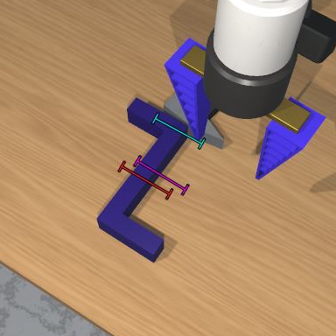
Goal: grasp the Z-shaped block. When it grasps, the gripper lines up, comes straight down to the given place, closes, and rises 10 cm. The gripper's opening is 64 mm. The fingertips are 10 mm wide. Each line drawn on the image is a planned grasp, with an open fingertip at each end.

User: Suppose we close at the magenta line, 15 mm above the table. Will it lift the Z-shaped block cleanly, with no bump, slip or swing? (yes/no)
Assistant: yes
